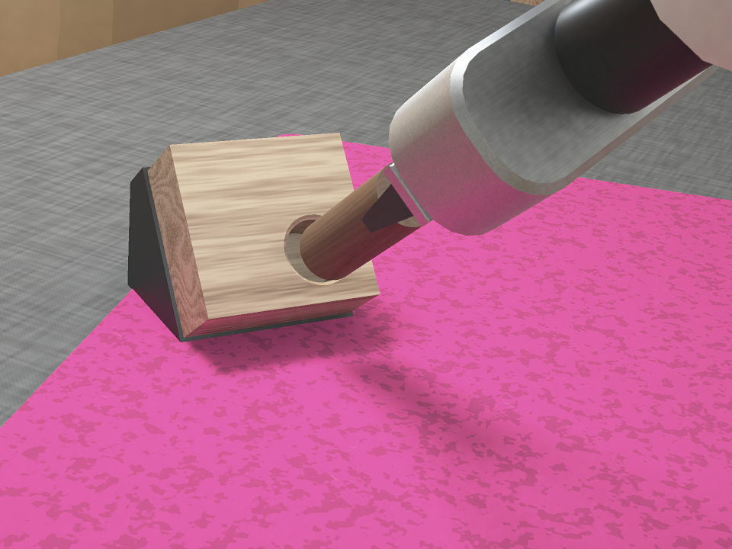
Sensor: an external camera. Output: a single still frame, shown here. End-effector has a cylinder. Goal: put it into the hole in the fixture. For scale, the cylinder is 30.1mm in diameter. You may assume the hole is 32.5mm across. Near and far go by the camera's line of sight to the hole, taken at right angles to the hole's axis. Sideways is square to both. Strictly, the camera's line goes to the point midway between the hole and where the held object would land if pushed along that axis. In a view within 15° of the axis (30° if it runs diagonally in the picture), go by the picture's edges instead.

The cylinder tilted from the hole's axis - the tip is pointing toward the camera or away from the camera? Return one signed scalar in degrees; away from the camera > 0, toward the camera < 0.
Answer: 0.0
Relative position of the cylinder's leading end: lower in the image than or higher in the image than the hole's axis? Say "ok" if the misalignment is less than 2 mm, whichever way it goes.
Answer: Lower
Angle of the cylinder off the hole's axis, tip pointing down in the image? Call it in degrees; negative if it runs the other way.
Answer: 0.0
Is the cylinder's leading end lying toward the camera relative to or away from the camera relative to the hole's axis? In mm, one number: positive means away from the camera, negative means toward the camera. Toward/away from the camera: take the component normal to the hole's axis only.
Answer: -3.5
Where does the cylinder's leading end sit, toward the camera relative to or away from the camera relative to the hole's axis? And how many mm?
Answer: Toward, 3.5 mm
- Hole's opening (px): x=318, y=249
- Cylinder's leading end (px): x=328, y=250
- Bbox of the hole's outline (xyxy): [287, 218, 347, 281]
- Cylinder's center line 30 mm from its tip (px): x=355, y=230
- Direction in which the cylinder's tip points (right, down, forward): [-0.44, 0.28, 0.85]
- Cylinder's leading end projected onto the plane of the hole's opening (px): x=317, y=258
